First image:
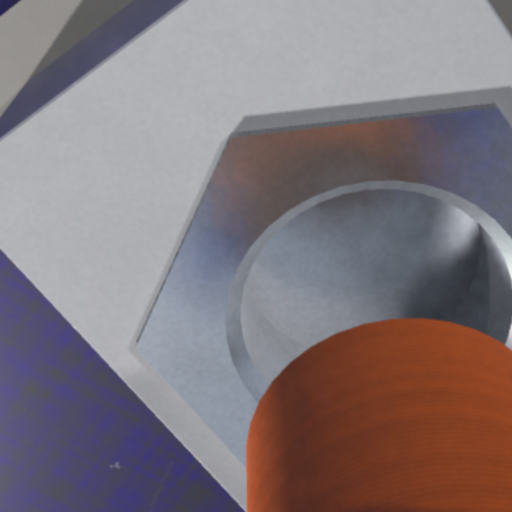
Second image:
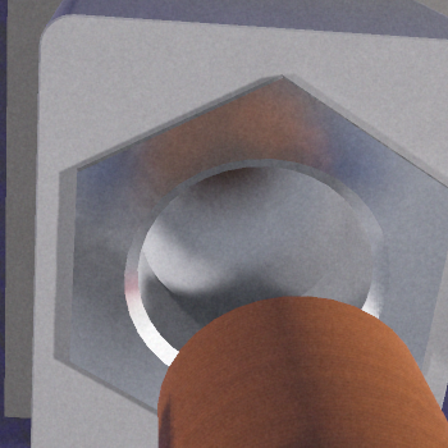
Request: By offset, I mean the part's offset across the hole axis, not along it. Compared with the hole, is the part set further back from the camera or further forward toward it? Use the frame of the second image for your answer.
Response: Further back
